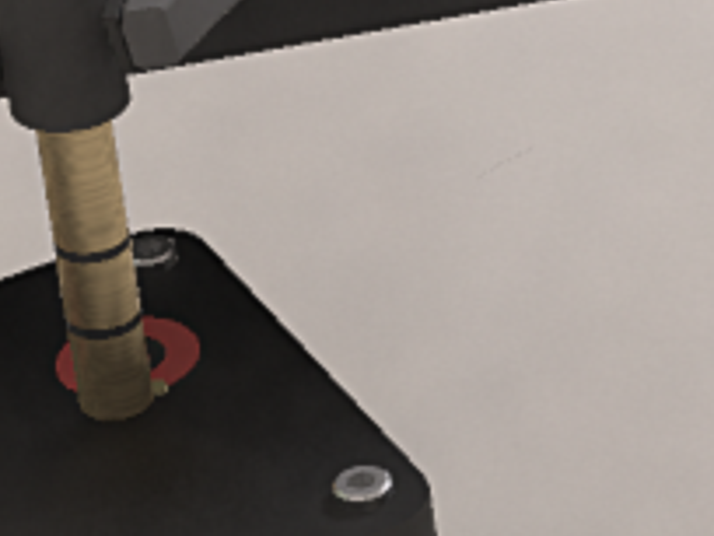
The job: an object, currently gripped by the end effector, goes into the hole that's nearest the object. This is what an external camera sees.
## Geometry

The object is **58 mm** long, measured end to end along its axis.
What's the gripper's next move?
Shift the object 1.7 mm to the right and 8.1 mm away from the viewer. Then guide it straight in.
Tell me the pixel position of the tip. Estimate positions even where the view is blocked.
(118, 408)
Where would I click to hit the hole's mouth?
(127, 357)
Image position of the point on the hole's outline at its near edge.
(132, 378)
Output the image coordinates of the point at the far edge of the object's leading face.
(115, 395)
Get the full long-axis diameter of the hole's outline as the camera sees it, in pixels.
78 px
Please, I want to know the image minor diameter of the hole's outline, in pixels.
42 px
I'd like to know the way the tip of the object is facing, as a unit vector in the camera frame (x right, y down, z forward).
[0.03, 0.82, 0.57]
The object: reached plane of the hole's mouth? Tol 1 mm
yes
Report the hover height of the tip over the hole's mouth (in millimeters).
0.3 mm
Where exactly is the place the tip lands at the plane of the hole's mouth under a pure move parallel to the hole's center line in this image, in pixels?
(118, 411)
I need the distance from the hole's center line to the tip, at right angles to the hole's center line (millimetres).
8.3 mm
